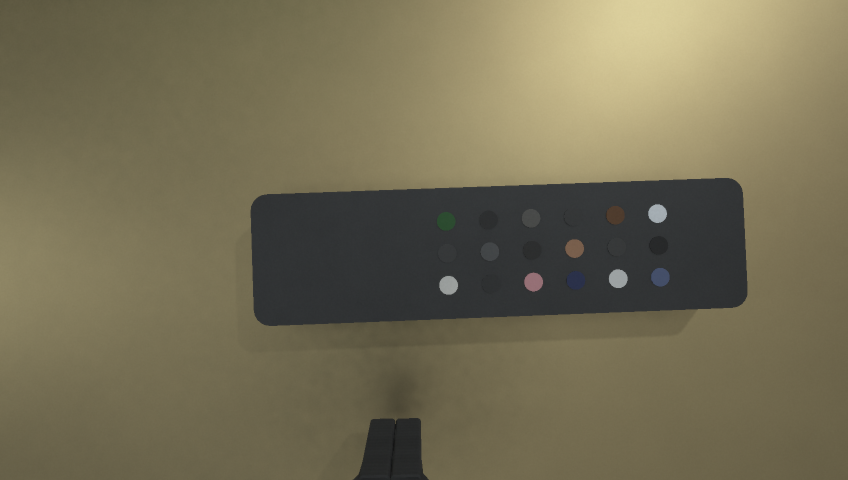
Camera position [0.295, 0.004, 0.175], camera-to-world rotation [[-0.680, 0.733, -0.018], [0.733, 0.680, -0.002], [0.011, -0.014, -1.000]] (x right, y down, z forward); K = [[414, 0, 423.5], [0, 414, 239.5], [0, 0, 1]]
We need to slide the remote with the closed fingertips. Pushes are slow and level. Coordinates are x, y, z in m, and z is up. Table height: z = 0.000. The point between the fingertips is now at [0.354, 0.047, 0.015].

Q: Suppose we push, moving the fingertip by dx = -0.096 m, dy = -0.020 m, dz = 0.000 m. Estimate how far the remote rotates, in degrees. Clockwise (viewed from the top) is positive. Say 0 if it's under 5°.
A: 0
